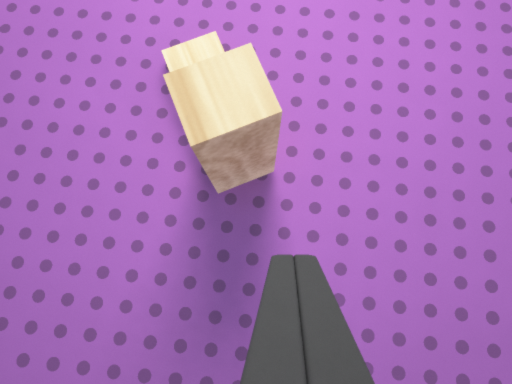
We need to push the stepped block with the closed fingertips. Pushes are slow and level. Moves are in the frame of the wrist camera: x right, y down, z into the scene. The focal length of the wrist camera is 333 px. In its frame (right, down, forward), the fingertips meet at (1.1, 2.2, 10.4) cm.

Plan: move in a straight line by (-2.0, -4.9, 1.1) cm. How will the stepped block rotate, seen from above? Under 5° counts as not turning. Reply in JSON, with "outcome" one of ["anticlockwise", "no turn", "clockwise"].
{"outcome": "no turn"}

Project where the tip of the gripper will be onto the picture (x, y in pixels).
(231, 114)

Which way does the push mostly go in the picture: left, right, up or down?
up
